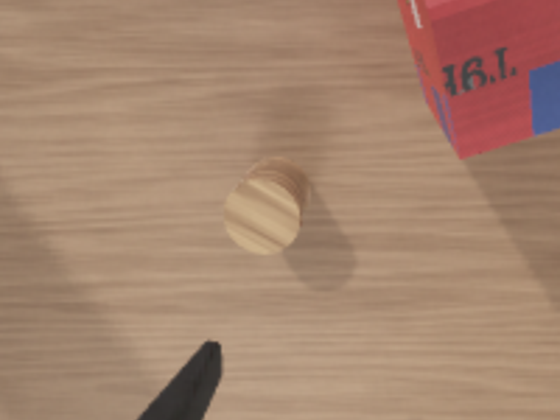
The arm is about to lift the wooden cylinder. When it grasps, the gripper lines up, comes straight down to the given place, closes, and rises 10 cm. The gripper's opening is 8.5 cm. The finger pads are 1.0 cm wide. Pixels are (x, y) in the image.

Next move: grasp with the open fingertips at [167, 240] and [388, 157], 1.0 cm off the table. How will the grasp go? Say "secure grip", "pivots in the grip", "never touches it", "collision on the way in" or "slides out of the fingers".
secure grip
